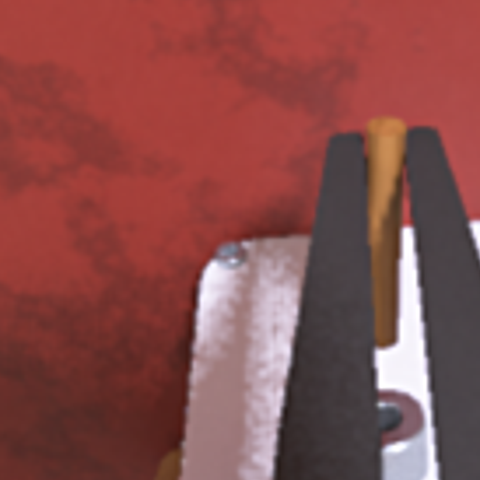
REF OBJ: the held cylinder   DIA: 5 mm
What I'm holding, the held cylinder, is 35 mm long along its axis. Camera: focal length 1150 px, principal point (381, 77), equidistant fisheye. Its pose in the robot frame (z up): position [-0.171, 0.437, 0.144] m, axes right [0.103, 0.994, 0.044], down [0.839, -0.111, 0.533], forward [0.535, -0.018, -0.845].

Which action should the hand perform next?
Swing the held cylinder's rear end 5 deg left and 6 deg to the near side, pivoting on its leading end. Shift the held cylinder 0.8 mm left and 0.7 mm to the near side. Then slide it straight in.
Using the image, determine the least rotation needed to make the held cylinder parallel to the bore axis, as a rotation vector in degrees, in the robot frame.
[0, 6, 5]
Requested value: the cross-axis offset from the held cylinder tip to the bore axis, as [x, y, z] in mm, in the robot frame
[0.0, -0.8, 0.7]
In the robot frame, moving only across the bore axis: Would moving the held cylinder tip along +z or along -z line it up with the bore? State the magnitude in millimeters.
0.7 mm +z
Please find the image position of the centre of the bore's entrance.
(384, 417)
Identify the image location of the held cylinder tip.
(382, 338)
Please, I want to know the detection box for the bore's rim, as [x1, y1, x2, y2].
[365, 403, 402, 431]
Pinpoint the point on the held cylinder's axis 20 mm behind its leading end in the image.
(384, 224)
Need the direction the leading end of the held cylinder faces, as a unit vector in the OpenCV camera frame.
[-0.01, 0.90, 0.44]
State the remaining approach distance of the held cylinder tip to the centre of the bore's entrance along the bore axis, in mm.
16.7 mm
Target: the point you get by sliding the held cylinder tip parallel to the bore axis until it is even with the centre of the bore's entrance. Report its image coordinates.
(389, 413)
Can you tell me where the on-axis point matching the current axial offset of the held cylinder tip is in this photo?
(376, 342)
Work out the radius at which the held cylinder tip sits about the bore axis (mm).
1.1
